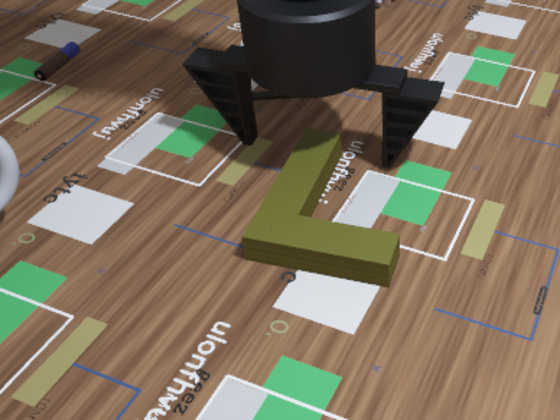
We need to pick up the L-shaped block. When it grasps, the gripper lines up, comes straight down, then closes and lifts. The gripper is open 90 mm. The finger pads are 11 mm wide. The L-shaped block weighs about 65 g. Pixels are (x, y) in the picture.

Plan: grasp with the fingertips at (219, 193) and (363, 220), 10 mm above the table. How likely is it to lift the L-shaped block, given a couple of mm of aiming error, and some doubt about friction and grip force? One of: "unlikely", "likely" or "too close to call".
likely
